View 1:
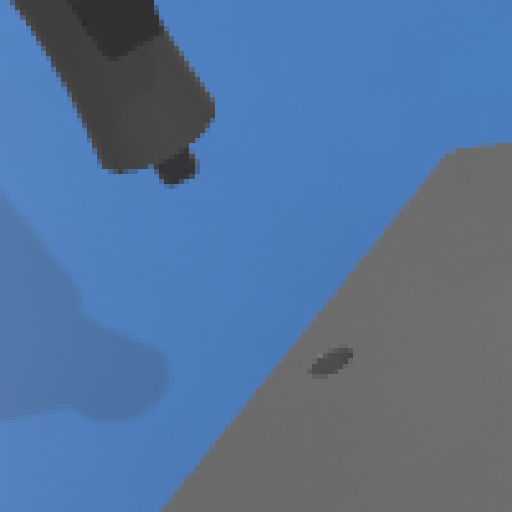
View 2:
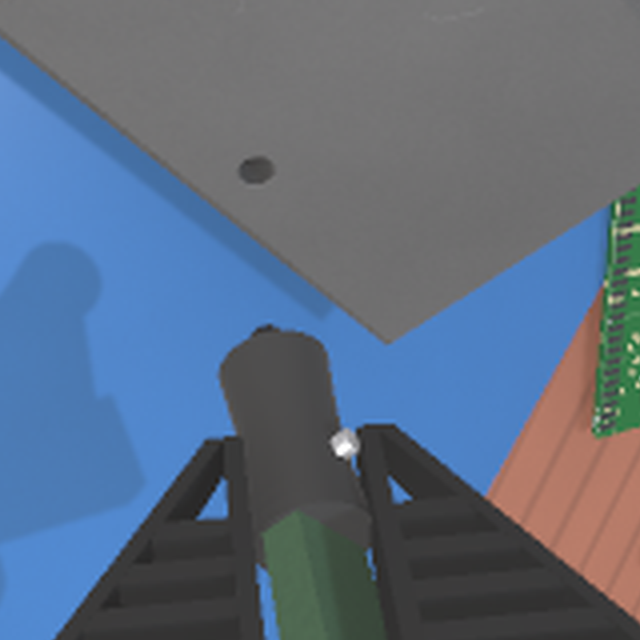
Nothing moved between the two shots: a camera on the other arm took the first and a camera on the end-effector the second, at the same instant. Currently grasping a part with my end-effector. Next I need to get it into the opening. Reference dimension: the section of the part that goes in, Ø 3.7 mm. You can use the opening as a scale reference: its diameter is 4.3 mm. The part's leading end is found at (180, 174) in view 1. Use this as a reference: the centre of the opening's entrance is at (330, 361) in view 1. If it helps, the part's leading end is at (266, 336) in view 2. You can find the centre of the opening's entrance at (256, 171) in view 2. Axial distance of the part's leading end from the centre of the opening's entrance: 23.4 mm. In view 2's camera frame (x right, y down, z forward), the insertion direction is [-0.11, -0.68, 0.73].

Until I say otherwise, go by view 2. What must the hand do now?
Swing the part's rear end 4° left, pivoting on its leading end. Move the part 1.5 mm right and 3.4 mm towards the camera. Then push it straight in.
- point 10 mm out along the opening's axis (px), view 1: (283, 276)
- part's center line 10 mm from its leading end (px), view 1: (131, 87)
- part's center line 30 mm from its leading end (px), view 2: (322, 575)
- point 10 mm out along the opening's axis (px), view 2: (264, 227)
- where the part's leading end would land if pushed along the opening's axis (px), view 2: (247, 195)
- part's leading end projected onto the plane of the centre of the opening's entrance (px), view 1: (293, 376)

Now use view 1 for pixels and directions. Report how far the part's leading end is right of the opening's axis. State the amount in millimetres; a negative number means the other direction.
-3.6
